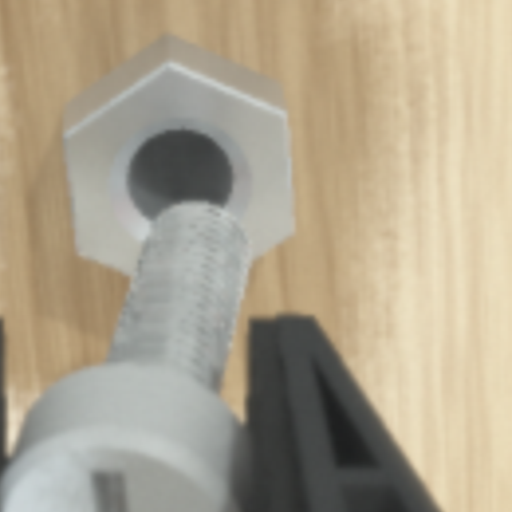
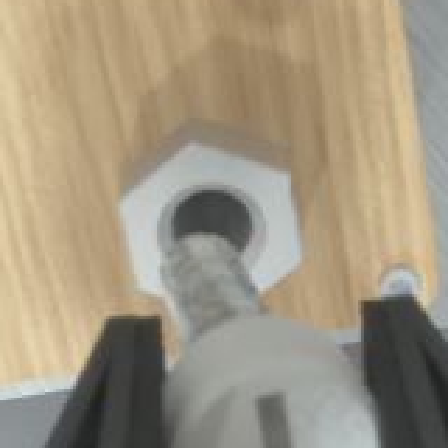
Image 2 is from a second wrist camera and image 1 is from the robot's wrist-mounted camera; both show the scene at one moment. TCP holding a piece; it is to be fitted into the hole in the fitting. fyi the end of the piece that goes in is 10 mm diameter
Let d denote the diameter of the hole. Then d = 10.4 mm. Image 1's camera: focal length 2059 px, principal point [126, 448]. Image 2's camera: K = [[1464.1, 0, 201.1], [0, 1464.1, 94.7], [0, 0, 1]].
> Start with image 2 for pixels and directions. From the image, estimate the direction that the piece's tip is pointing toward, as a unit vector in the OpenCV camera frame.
[-0.15, -0.24, 0.96]

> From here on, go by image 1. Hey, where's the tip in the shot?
[198, 248]

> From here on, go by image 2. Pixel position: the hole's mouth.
[211, 233]

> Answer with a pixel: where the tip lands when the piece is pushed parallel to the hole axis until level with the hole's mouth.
[199, 226]

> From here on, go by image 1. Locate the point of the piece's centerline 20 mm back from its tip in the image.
[166, 362]

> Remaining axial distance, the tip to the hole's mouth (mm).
12.4 mm

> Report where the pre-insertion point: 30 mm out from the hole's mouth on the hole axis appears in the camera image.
[188, 318]

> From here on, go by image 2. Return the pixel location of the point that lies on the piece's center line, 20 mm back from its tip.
[229, 342]

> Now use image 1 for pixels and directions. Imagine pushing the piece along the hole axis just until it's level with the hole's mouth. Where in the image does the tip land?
[194, 197]

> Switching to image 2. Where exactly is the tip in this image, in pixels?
[199, 272]

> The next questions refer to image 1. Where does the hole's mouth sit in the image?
[180, 186]

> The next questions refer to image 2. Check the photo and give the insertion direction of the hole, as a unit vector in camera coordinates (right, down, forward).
[0.00, -0.35, 0.94]

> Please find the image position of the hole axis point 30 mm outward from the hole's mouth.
[214, 359]

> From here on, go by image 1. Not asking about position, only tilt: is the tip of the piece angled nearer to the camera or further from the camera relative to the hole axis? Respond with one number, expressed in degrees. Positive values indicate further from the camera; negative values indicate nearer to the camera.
-5

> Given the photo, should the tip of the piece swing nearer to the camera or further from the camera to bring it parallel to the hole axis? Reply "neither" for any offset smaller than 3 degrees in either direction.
Further
